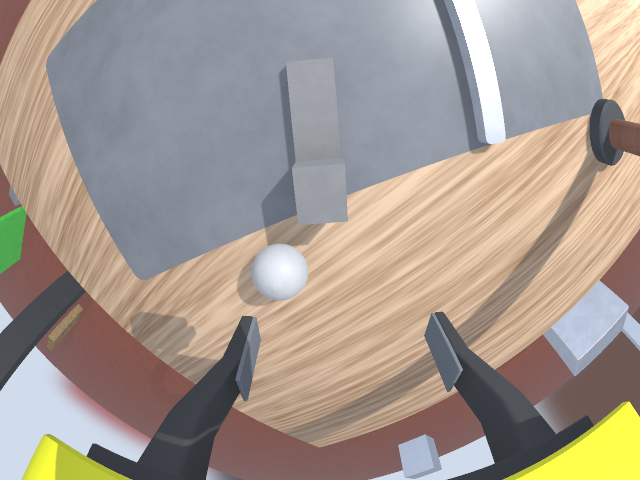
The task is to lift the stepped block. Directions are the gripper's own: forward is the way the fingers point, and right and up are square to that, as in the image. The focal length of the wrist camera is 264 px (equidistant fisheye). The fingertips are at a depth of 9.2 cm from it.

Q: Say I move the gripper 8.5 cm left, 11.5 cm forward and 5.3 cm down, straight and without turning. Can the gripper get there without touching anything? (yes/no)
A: no
